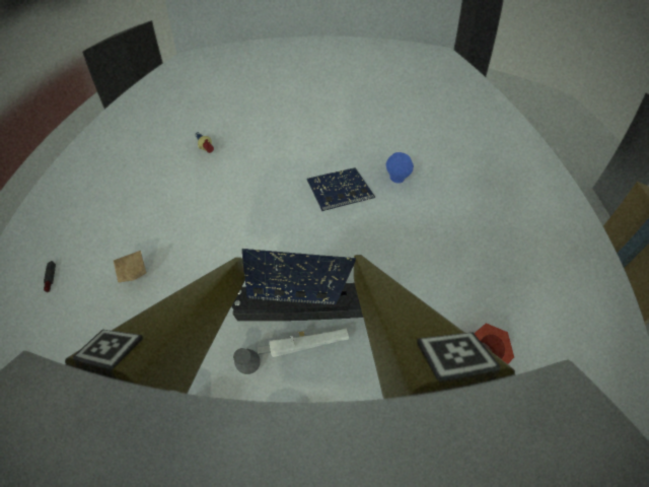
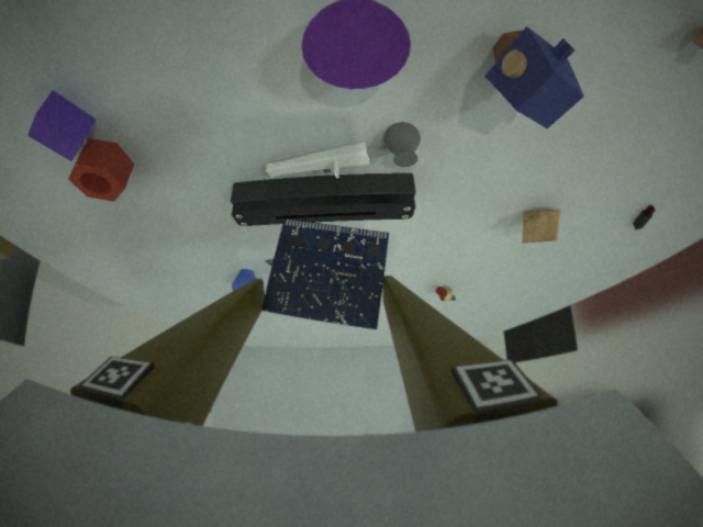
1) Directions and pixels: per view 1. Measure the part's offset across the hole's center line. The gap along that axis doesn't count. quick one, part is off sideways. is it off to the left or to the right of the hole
to the left
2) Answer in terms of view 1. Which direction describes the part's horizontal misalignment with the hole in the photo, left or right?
Left
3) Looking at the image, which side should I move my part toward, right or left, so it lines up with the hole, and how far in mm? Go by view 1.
Right, 9.6 mm
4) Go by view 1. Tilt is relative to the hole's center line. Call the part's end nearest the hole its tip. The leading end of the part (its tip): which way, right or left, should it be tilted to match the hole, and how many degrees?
Right, 10°
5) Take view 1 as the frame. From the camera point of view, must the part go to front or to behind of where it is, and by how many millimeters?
To behind, 10.1 mm
